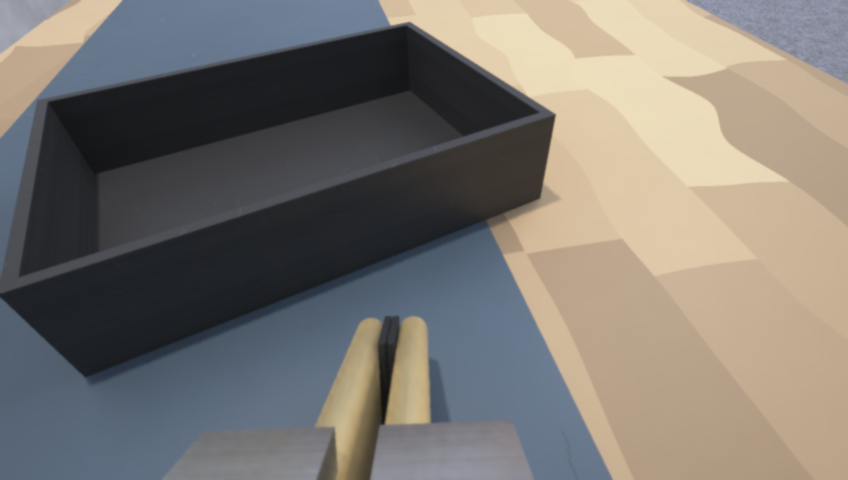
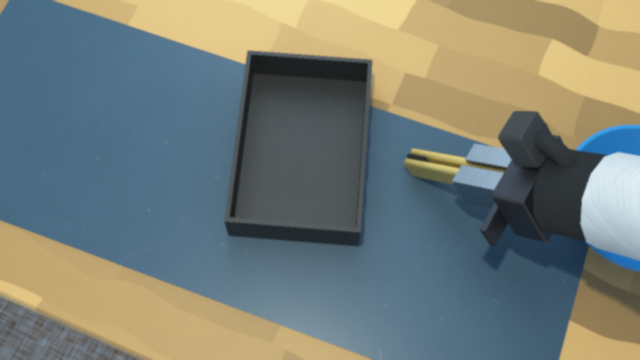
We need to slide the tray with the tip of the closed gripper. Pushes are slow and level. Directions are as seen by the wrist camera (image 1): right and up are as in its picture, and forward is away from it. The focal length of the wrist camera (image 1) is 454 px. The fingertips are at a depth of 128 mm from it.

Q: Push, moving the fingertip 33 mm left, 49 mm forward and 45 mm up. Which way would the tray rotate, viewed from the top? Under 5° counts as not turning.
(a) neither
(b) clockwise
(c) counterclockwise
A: a

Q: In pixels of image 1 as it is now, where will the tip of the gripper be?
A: (317, 206)

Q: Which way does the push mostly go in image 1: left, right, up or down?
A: up

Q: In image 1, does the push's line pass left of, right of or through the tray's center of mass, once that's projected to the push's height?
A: Through it
